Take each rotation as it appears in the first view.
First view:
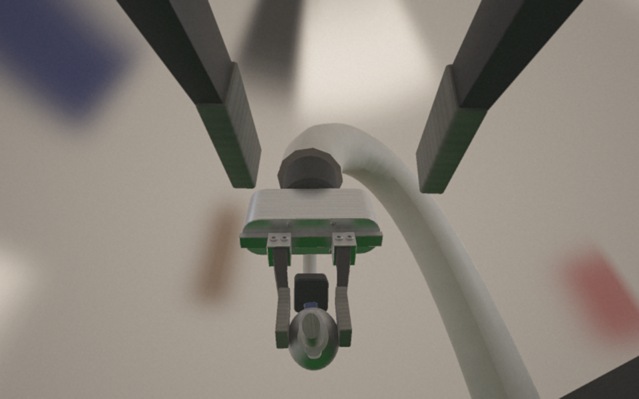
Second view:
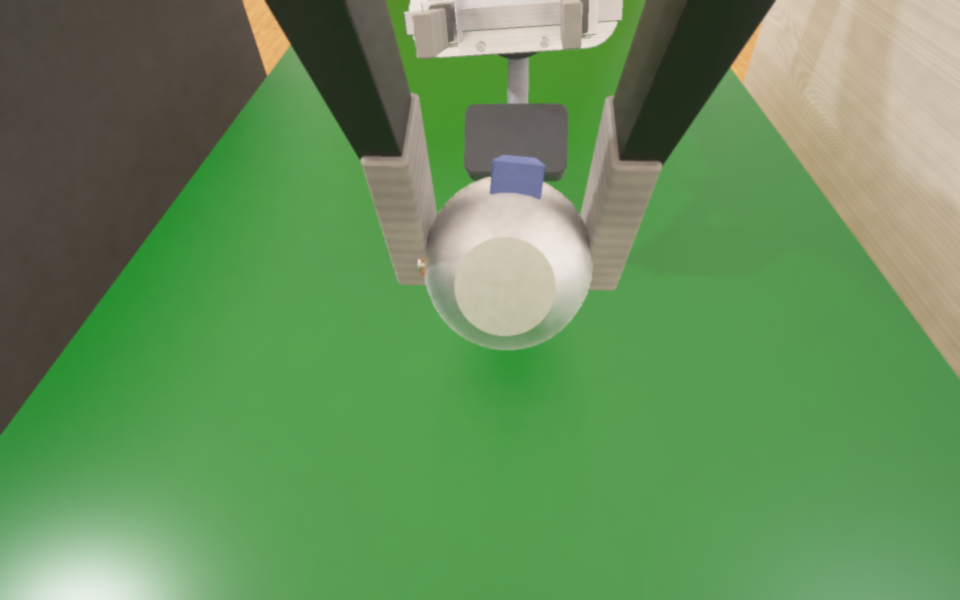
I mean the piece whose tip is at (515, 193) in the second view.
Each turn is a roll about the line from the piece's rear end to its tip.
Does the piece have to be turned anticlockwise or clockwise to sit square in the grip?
Clockwise
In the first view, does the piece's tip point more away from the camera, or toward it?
Toward
